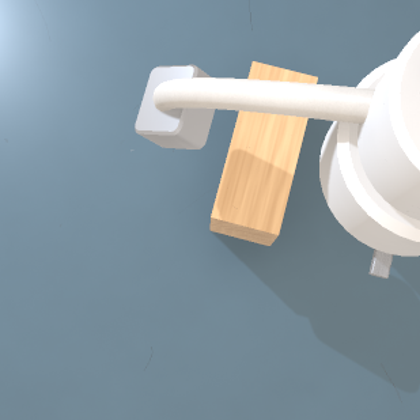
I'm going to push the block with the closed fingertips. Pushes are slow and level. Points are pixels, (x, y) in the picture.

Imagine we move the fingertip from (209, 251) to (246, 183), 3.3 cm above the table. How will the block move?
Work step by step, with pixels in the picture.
In the picture, it goes mostly up.
The center of mass is at (261, 157).
The push's line passes through the center of mass.
Pushing up, through the center of mass, slides it with almost no turn.
Answer: It slides along with almost no turn.
